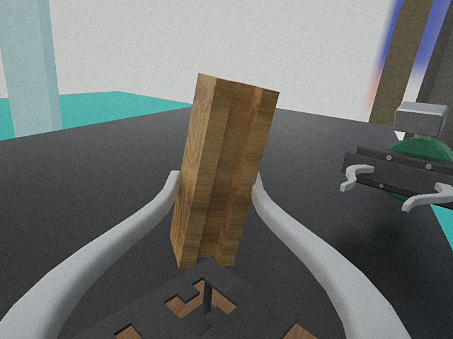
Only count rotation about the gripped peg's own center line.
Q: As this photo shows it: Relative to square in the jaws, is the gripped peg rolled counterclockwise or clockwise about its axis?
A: counterclockwise
